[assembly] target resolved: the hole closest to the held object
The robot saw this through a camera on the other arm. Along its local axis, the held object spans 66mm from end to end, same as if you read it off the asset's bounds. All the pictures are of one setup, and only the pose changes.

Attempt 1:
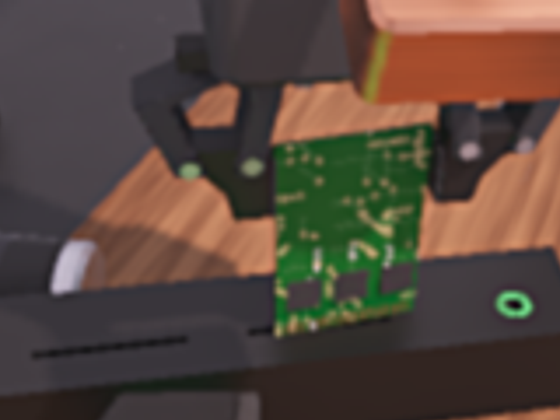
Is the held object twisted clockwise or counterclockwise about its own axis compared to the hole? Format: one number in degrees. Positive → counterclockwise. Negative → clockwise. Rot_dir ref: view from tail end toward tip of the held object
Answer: 6.4
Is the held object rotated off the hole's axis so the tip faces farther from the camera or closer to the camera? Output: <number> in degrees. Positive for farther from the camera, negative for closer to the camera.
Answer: -0.4
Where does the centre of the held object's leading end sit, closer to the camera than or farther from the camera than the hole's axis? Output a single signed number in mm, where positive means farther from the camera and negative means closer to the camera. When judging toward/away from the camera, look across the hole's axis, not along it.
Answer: 2
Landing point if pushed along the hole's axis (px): (344, 321)
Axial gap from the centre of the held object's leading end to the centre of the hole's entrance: 0 mm

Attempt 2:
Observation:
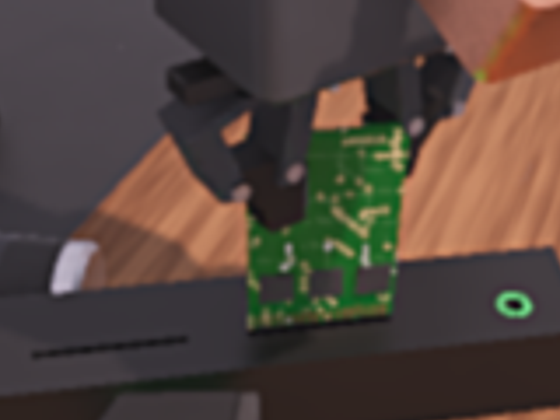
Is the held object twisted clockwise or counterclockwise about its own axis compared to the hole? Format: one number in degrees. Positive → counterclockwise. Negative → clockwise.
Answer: 0.0
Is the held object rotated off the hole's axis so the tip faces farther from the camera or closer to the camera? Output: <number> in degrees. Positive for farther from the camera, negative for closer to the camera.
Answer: 0.0
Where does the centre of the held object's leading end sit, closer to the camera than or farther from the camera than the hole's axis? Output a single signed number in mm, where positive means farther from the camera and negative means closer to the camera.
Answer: 0
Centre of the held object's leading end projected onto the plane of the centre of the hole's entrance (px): (320, 324)
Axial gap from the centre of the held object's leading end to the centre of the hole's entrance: 3 mm

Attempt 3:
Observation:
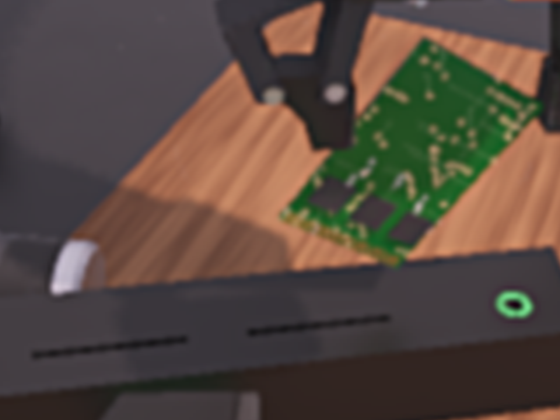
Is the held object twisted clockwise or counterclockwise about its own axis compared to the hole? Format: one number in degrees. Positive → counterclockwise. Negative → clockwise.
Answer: 0.0
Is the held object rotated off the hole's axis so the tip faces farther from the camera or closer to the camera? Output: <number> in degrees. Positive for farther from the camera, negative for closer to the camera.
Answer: -4.5
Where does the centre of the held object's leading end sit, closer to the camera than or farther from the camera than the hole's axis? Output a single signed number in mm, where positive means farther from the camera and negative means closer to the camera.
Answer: 10
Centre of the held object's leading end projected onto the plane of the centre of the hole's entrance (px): (335, 303)
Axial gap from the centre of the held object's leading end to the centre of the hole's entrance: 24 mm
